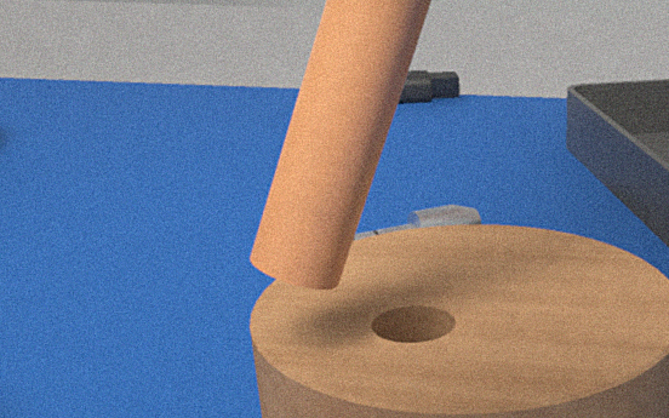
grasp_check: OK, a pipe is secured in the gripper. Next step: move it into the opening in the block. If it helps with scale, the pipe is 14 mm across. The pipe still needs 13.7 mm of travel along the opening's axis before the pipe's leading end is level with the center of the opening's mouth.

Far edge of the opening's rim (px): [410, 306]

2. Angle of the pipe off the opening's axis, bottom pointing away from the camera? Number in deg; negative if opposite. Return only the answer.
-5

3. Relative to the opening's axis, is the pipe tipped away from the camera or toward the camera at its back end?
Away

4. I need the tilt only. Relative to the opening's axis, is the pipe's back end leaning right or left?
Right

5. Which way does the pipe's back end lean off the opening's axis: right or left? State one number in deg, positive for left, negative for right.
-21
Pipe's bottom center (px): [295, 270]
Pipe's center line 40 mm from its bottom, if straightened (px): [265, 4]

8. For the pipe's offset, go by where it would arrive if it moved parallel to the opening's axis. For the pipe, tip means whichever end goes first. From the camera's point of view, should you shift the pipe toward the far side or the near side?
The far side

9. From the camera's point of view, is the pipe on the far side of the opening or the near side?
The near side
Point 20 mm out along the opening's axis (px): [407, 212]
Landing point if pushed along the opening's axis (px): [303, 348]
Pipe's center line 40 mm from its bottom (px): [373, 19]
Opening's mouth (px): [413, 323]
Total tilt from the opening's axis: 22 degrees
